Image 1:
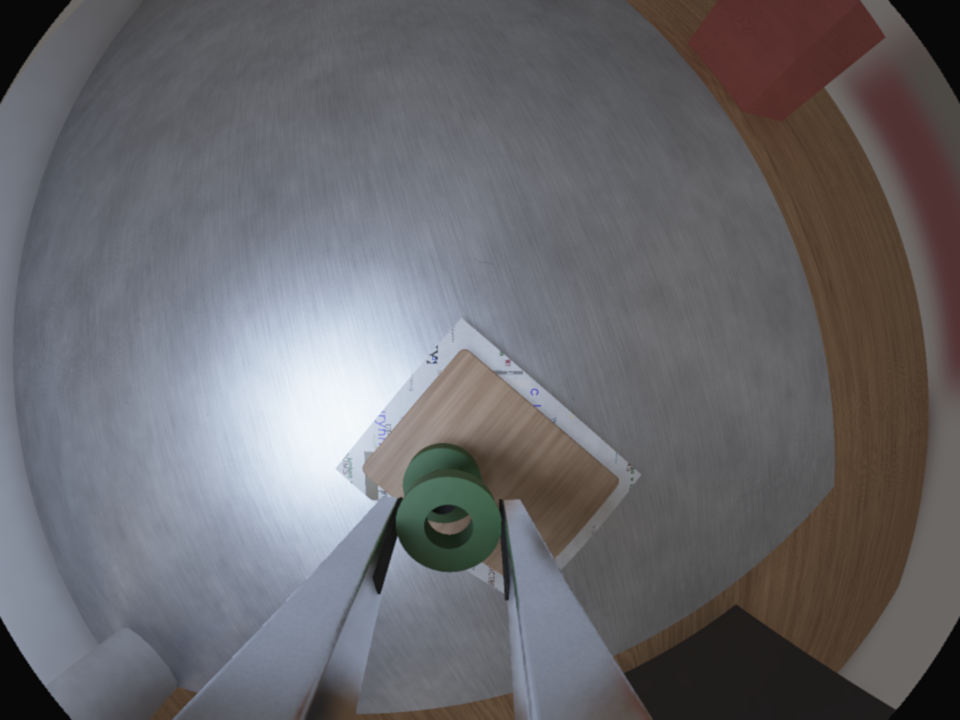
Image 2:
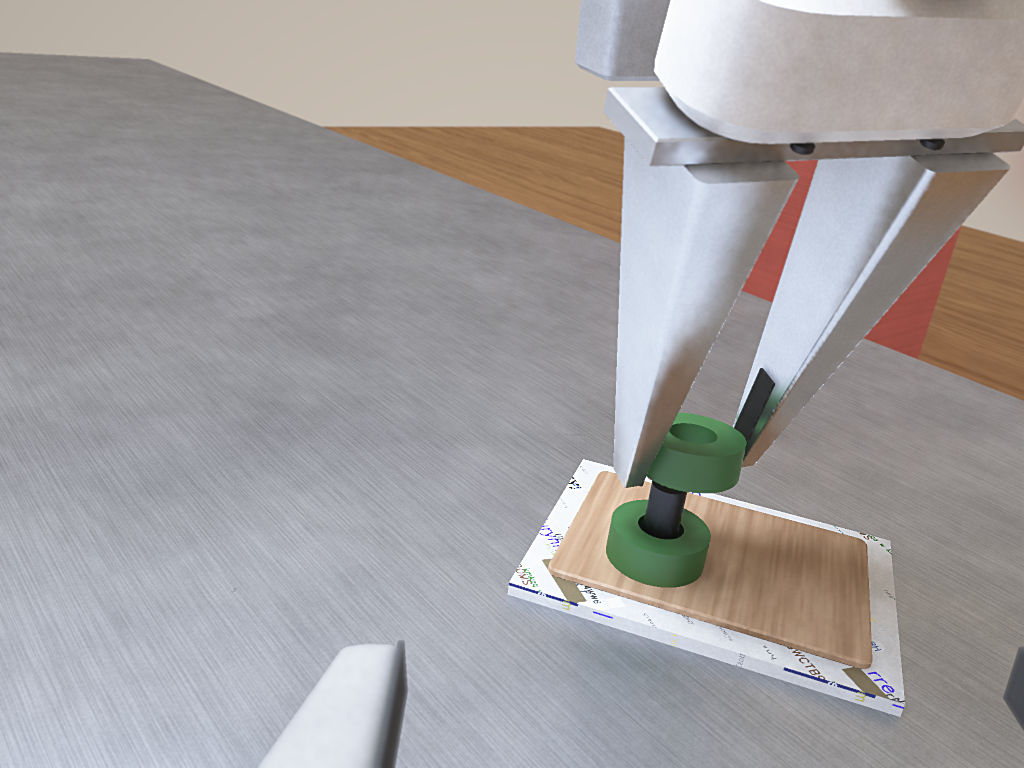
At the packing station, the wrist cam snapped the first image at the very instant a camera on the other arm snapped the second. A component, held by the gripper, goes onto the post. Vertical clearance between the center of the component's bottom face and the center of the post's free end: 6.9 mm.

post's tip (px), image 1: (441,500)
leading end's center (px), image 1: (449,514)
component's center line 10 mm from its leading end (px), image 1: (448,524)
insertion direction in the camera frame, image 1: [-0.08, 0.07, 0.99]
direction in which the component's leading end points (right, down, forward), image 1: [-0.08, 0.12, 0.99]
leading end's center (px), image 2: (686,469)
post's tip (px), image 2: (670,484)
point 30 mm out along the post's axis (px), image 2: (689,397)
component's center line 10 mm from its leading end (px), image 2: (691,439)
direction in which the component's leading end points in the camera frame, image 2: [-0.10, 0.93, 0.36]
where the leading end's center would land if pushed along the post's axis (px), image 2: (682,488)
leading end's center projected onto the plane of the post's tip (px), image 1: (449,507)
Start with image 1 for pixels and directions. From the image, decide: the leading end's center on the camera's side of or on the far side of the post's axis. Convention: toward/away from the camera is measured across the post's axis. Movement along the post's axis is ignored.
far side
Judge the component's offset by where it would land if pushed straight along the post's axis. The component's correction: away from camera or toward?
Toward the camera.
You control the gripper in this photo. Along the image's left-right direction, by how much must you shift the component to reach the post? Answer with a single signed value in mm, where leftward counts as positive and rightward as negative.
+2.9 mm
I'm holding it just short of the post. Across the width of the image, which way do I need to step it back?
To the left.
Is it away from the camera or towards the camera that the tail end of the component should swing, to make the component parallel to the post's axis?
away
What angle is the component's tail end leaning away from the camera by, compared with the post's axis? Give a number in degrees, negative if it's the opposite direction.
-3.1
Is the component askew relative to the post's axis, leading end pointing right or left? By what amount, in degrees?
right, 0.2 degrees
